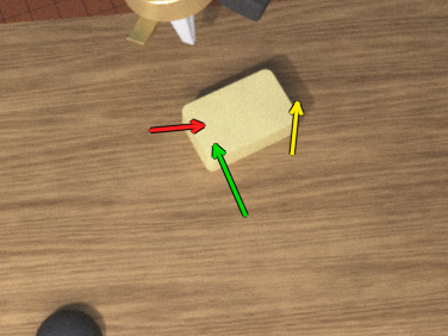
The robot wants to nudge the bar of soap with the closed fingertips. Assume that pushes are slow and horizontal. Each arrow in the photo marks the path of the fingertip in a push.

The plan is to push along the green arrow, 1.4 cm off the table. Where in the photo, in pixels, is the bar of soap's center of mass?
[239, 119]

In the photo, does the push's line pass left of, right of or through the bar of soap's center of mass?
Left of it

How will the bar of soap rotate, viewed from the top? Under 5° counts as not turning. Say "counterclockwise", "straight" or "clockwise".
clockwise
